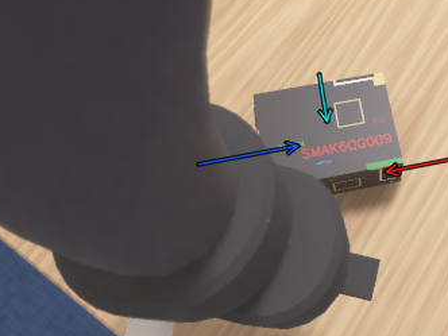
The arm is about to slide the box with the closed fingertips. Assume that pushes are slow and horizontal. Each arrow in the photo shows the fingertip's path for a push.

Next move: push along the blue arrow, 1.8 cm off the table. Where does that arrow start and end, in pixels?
From (198, 164) to (297, 146)

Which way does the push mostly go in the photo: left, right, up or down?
right

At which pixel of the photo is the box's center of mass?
(328, 138)

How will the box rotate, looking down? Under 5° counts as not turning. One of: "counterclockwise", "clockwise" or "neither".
neither
